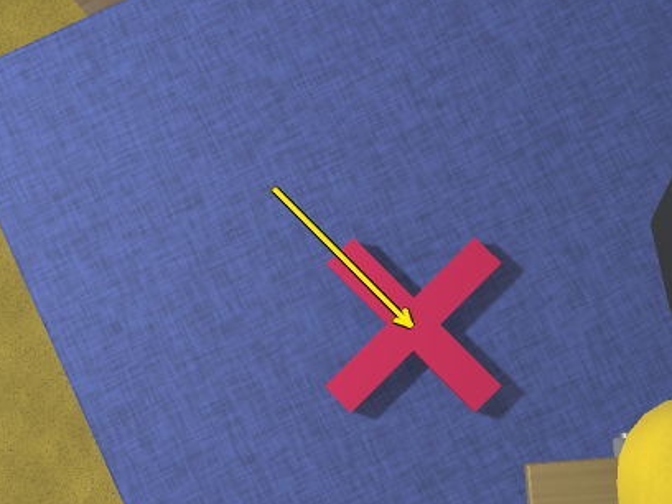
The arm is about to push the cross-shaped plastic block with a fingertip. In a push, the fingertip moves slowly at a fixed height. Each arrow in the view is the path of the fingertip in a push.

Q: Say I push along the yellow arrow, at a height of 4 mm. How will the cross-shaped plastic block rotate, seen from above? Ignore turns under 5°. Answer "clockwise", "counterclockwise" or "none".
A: none
